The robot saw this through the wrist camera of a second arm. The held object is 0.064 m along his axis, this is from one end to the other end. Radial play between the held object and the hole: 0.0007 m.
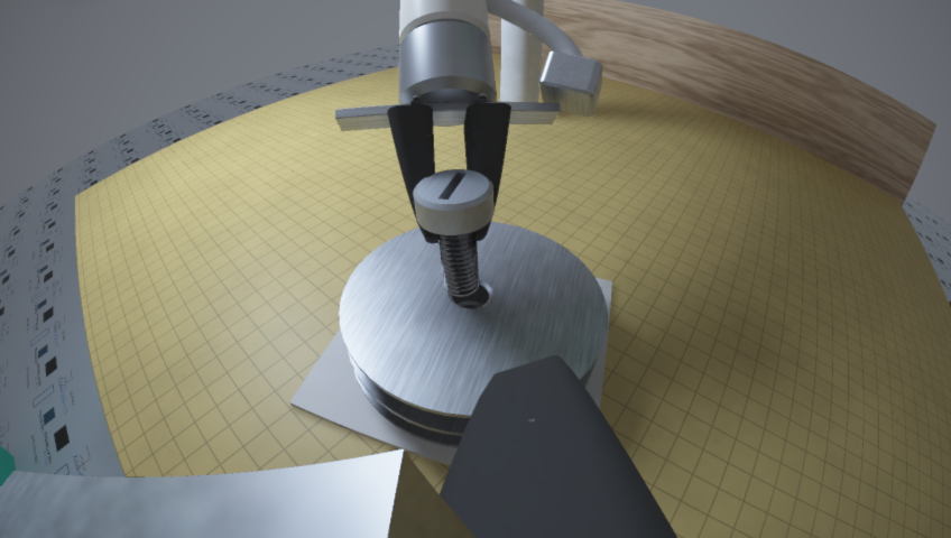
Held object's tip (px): [461, 285]
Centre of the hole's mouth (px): [470, 293]
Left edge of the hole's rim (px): [451, 292]
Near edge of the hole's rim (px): [470, 306]
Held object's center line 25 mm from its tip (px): [458, 251]
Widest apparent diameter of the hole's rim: 38 px
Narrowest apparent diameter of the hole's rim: 26 px
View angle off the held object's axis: 47 degrees
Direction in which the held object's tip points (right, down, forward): [0.04, 0.76, 0.65]
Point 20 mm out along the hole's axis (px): [471, 266]
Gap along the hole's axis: 3.5 mm
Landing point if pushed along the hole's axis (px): [461, 290]
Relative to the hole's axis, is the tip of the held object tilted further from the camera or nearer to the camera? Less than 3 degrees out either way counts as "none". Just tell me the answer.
none
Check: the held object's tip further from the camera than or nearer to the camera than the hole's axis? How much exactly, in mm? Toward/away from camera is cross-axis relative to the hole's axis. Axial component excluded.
2.3 mm further
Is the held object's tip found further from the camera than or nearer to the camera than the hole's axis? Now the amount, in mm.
2.3 mm further
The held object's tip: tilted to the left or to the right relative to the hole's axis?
Right
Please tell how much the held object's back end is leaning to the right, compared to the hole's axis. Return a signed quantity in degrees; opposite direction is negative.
-4
